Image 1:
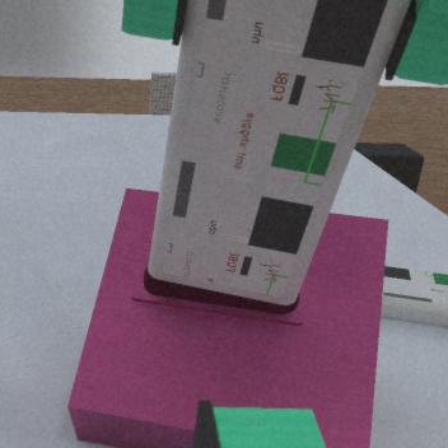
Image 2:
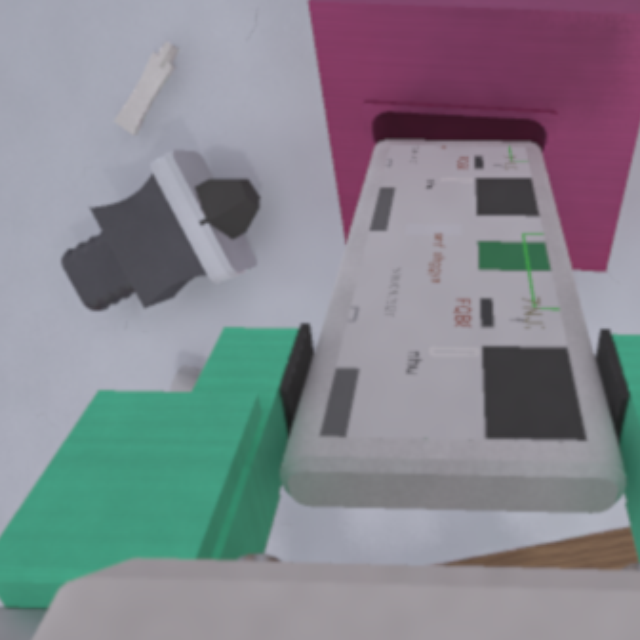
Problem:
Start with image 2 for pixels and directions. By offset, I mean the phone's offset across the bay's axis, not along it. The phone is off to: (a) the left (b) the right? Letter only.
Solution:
b
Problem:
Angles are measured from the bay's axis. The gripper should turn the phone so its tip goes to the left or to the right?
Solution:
So the tip goes to the right.
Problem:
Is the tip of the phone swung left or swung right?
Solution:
It's swung left.
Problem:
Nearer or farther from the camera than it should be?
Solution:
farther
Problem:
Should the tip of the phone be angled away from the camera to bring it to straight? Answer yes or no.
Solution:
no
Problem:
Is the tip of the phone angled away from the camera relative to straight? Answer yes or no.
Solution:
yes
